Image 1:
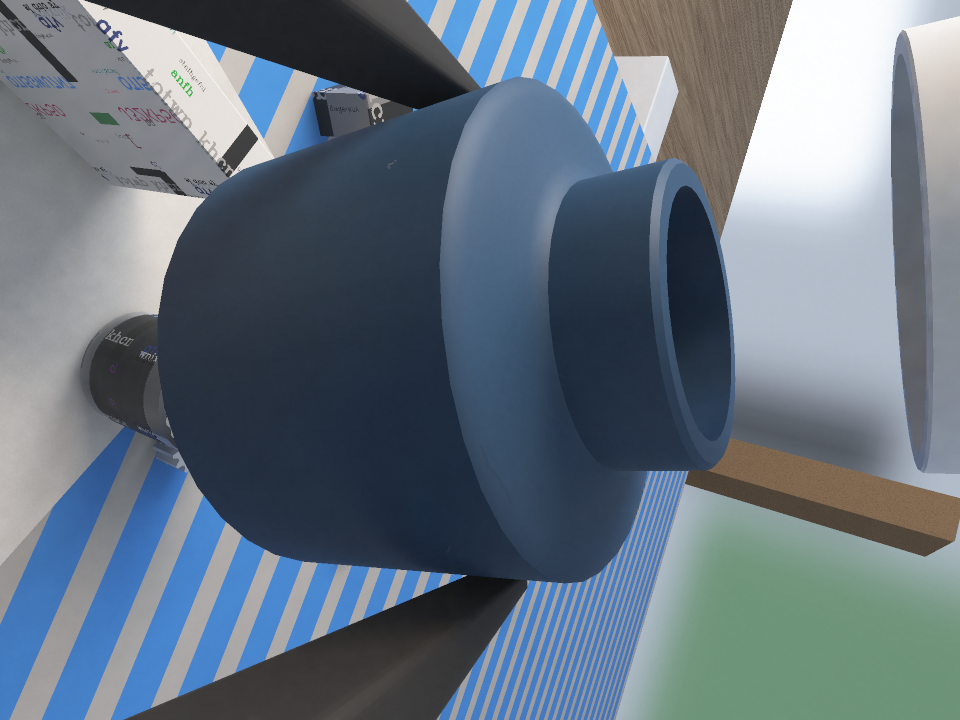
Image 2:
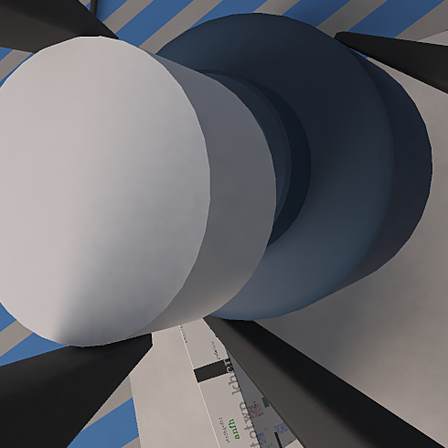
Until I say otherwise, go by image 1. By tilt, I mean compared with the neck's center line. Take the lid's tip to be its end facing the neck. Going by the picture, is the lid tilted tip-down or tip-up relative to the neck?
tip-up
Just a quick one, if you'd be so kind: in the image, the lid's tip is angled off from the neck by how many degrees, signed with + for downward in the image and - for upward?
-3°
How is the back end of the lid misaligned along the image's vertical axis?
Tilted down
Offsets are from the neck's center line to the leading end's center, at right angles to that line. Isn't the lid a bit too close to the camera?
Yes
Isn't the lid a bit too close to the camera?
Yes
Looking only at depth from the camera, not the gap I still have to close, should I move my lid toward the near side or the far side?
Toward the far side.
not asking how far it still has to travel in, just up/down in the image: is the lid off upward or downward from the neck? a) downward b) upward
b
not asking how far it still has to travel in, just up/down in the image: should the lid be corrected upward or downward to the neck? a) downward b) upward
a
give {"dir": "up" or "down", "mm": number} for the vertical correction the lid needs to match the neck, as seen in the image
{"dir": "down", "mm": 3.7}
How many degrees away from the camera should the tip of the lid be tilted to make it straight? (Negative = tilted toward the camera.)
2°
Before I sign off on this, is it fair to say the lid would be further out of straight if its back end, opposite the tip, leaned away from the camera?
Yes
